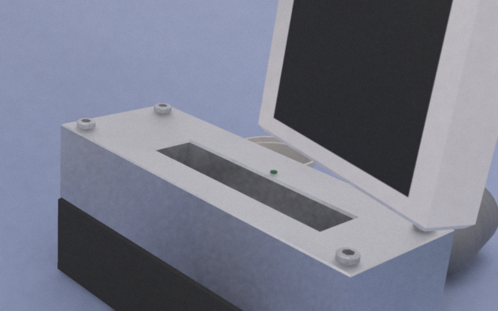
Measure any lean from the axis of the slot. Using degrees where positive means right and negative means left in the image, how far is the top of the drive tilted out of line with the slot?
4°
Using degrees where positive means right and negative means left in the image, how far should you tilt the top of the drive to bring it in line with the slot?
-4°
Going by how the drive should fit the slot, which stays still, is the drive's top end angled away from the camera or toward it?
The top end is angled 4 degrees away from the camera.
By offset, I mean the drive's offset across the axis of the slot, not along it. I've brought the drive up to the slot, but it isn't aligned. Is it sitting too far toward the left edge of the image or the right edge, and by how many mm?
The right edge, 25.3 mm
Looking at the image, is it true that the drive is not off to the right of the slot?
No
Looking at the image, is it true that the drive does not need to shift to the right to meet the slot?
Yes
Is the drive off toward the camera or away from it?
toward
